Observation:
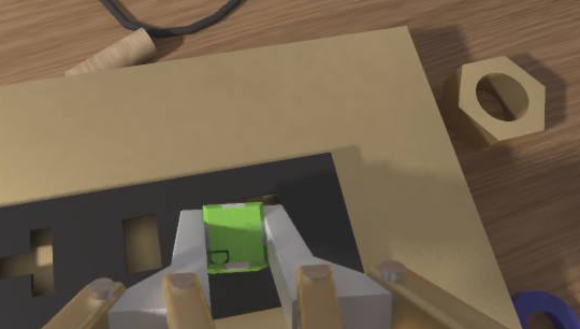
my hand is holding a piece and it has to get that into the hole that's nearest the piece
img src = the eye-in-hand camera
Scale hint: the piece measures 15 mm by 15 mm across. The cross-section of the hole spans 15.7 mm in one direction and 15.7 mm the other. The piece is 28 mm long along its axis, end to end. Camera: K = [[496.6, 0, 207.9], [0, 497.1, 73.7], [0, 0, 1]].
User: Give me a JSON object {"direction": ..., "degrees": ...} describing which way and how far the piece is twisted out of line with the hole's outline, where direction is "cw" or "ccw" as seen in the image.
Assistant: {"direction": "cw", "degrees": 6}

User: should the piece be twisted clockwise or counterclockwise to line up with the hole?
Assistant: counterclockwise

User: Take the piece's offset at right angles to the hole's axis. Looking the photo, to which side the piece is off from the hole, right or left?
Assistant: Left

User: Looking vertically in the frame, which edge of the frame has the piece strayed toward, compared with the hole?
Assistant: The bottom edge

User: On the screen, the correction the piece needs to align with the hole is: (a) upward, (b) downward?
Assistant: (a) upward
